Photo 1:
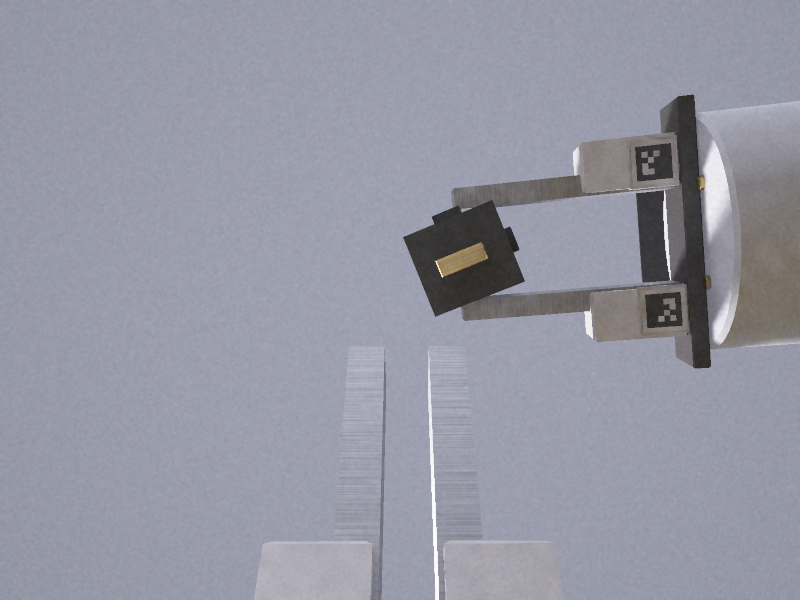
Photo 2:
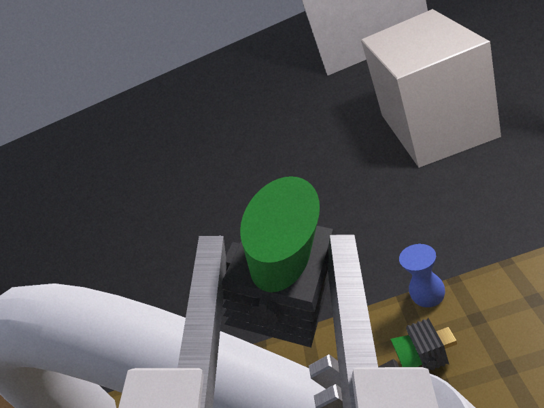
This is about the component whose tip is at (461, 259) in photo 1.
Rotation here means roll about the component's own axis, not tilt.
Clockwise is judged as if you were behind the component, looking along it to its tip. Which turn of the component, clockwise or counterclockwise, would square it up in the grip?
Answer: Counterclockwise

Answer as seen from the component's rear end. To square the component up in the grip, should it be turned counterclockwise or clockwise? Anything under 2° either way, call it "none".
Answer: Counterclockwise
